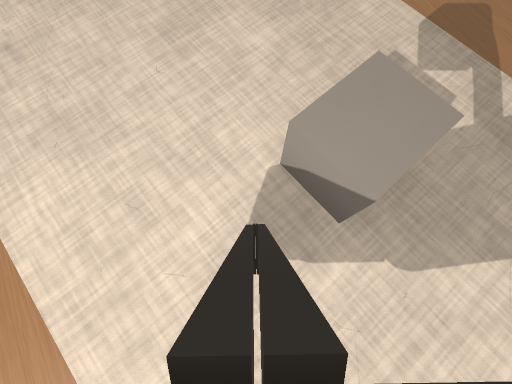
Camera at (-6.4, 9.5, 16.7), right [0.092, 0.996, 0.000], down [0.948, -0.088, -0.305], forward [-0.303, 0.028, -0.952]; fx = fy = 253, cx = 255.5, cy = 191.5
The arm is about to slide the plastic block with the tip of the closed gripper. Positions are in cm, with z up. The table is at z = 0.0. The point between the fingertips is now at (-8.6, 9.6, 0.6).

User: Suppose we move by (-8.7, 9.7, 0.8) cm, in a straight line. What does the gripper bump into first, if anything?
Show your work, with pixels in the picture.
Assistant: Path of the gripper's tip: (255, 236) to (378, 100)
Height above the table: 0.6 cm to 1.4 cm
After 4.0 cm, a finger hits the plastic block at (306, 178).
Answer: The plastic block

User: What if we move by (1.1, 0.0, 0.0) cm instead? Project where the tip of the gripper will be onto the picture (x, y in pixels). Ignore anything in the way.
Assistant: (257, 254)

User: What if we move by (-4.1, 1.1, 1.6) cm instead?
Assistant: (267, 164)
